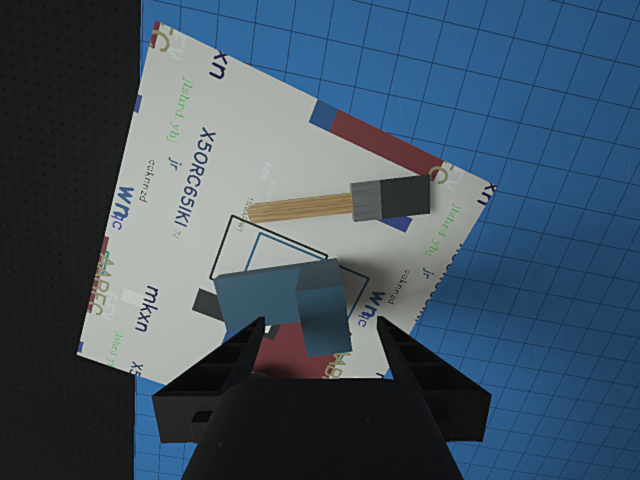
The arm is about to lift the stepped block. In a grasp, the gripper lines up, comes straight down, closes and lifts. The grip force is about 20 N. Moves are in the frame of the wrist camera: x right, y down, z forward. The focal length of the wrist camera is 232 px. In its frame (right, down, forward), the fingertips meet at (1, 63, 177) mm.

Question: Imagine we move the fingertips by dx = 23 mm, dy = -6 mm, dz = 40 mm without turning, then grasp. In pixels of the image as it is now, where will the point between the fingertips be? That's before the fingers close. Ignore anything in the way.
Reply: (345, 300)

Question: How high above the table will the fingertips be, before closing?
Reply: 30 mm

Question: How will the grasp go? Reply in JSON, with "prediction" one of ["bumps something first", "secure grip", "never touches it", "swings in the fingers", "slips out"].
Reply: {"prediction": "secure grip"}

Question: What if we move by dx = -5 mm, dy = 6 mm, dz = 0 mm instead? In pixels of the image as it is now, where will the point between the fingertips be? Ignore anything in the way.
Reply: (315, 330)

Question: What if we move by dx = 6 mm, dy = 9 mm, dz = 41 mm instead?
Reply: (327, 316)
